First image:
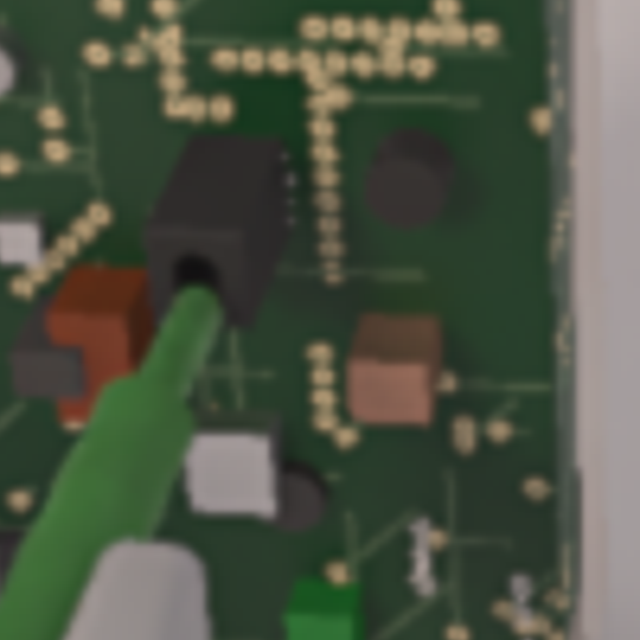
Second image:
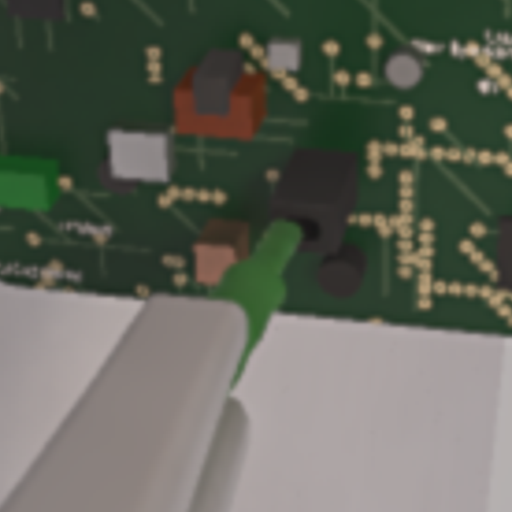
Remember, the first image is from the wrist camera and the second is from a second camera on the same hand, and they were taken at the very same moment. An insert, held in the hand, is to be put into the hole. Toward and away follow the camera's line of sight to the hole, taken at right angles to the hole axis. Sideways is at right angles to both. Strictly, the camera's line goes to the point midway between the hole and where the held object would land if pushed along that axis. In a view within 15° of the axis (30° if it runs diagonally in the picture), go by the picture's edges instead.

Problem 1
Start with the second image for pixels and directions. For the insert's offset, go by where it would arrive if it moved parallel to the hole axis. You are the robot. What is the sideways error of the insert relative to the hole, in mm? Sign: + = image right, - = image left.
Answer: -1.6 mm
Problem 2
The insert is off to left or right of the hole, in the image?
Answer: Left
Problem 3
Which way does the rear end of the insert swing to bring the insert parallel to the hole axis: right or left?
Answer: Right
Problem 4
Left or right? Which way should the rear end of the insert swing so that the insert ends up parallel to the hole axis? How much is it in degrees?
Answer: Right, 3°
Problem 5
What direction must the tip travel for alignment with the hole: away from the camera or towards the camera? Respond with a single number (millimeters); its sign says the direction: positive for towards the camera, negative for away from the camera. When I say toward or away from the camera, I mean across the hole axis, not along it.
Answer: 0.9
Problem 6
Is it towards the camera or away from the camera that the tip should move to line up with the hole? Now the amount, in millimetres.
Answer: Towards, 0.9 mm
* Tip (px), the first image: (199, 310)
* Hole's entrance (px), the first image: (196, 282)
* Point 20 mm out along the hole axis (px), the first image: (110, 468)
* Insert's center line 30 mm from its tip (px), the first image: (45, 629)
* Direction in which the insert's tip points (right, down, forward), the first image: [0.17, -0.49, 0.85]
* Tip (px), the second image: (285, 231)
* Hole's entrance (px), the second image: (302, 229)
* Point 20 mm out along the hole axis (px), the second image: (254, 334)
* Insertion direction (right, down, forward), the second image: [0.13, -0.42, 0.90]
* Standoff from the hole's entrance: 0.5 mm
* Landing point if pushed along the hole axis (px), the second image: (286, 229)
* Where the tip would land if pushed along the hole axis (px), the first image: (201, 306)
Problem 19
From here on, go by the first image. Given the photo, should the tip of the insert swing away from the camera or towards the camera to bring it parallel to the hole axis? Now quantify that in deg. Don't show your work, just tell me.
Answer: Away, 3°
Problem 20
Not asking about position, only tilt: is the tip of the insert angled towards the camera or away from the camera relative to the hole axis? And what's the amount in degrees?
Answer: Towards, 3°
